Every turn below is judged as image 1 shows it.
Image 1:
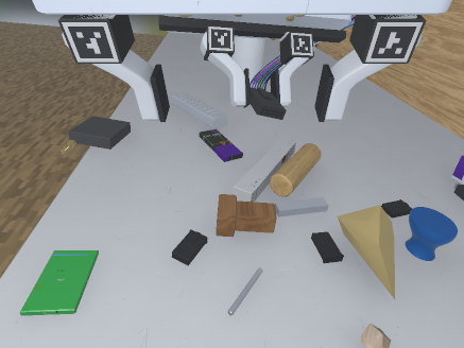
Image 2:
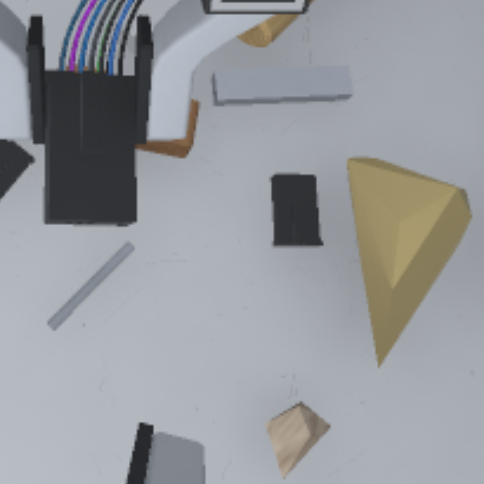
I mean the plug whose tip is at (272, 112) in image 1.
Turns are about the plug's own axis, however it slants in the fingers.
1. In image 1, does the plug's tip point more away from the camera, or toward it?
toward
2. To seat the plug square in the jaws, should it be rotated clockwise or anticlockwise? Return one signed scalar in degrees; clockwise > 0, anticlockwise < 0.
-12
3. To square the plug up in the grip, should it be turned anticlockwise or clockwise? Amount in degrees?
anticlockwise, 12°
